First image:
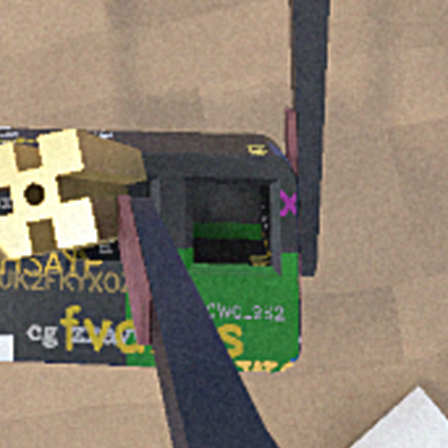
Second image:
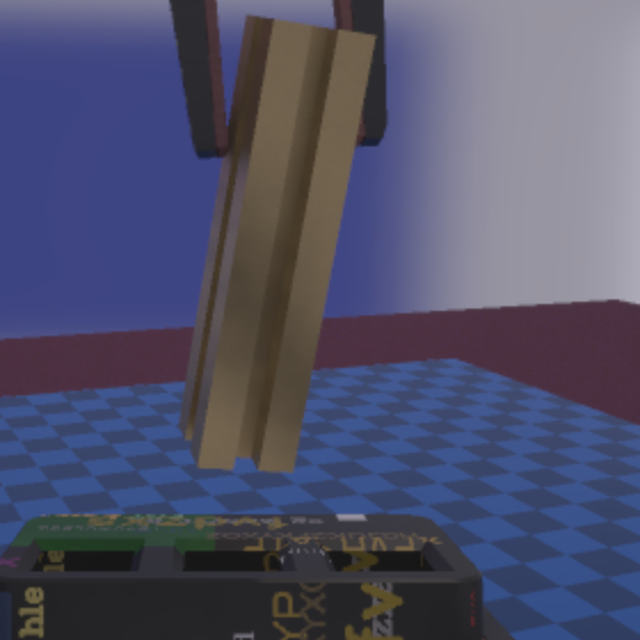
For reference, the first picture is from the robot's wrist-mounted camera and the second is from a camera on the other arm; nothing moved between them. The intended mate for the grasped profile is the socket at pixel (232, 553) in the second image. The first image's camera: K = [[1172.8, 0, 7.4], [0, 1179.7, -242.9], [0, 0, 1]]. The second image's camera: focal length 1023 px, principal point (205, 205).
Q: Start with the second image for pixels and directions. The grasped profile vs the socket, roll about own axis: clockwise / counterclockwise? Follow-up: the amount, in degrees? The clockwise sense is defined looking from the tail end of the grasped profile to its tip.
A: 14° counterclockwise

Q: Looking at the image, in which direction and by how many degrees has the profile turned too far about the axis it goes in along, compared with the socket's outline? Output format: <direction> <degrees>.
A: counterclockwise 14

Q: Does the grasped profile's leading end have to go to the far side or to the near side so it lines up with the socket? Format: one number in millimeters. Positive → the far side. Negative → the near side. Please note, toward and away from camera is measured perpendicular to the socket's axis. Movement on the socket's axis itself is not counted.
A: 9.7

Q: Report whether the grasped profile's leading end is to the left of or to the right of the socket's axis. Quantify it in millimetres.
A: 0.3 mm right

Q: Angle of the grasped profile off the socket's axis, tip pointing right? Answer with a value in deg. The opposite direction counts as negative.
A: -10

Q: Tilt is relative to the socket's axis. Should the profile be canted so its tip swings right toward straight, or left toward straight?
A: Right

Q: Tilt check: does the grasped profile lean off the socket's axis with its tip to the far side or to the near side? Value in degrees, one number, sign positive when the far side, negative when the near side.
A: 14

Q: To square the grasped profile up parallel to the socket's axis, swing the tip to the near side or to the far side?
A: Near side

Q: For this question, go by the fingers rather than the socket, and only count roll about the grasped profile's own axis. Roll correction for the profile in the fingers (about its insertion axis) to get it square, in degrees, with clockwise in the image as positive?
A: 11°

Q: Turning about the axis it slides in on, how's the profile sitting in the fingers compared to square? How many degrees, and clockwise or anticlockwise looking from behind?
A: 11 degrees anticlockwise
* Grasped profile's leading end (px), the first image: (111, 198)
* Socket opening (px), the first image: (112, 223)
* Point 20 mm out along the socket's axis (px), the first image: (111, 253)
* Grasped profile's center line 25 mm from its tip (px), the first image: (87, 197)
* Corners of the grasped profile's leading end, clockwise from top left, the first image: (66, 166), (140, 150), (158, 232), (82, 248)
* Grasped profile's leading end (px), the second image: (233, 448)
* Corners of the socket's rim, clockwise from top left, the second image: (184, 541), (277, 541), (284, 567), (182, 567)
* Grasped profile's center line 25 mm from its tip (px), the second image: (260, 296)
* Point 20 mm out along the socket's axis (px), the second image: (232, 431)
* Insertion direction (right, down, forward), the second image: [0.00, 1.00, -0.07]
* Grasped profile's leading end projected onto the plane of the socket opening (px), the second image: (234, 570)
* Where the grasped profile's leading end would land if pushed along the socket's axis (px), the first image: (111, 174)

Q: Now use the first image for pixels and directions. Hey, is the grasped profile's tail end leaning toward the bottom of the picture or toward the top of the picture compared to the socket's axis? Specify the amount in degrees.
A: 14° up

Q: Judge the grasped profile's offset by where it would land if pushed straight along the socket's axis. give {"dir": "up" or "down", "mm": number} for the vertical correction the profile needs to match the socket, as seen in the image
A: {"dir": "down", "mm": 9.7}

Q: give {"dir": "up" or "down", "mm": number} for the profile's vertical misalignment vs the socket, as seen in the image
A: {"dir": "up", "mm": 9.7}
